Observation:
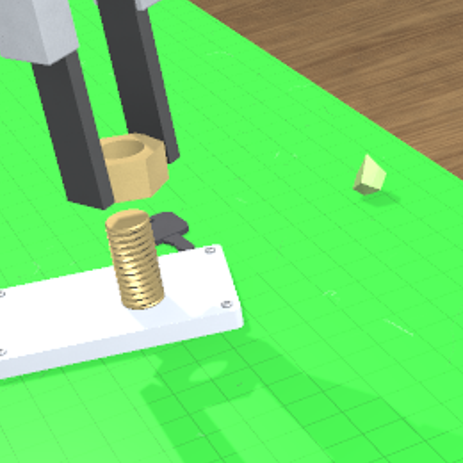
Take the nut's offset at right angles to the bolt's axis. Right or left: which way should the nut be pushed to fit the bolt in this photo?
It should be pushed to the left.

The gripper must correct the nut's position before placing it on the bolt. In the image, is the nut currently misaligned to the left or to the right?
To the right

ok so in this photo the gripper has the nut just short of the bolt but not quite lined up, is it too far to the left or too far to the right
too far to the right

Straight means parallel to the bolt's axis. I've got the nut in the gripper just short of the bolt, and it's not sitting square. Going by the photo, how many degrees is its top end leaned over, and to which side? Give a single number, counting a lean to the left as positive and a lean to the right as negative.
-2°

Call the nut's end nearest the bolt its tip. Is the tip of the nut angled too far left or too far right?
Too far left

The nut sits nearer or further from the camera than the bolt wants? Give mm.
Nearer, 2.7 mm.
